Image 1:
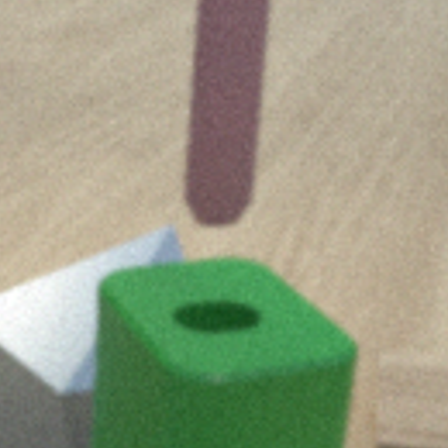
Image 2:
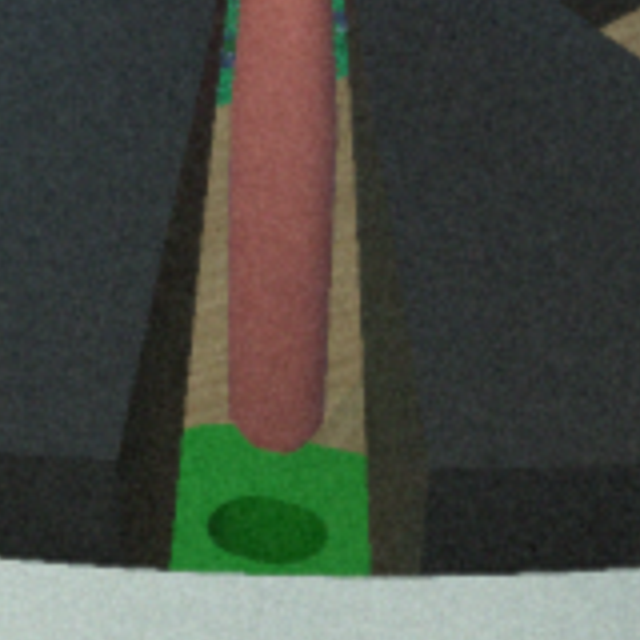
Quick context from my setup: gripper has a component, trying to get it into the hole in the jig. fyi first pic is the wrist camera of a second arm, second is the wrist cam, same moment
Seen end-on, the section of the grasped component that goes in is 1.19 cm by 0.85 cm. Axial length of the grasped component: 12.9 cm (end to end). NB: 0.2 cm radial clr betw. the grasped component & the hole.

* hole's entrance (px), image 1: (217, 316)
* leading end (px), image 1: (216, 221)
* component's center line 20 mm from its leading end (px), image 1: (225, 106)
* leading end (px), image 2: (275, 438)
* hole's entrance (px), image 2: (267, 529)
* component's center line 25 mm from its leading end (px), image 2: (279, 272)
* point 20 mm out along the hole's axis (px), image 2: (270, 414)
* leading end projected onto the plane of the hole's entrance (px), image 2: (272, 537)
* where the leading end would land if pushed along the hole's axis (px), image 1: (209, 314)

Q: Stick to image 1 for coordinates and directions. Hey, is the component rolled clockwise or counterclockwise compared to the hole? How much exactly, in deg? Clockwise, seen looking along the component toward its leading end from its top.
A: 0.0°

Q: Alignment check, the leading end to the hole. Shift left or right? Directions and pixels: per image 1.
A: right

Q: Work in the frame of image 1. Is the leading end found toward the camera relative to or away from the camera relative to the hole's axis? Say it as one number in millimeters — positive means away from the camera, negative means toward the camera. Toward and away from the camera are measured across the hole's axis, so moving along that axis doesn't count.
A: 0.6
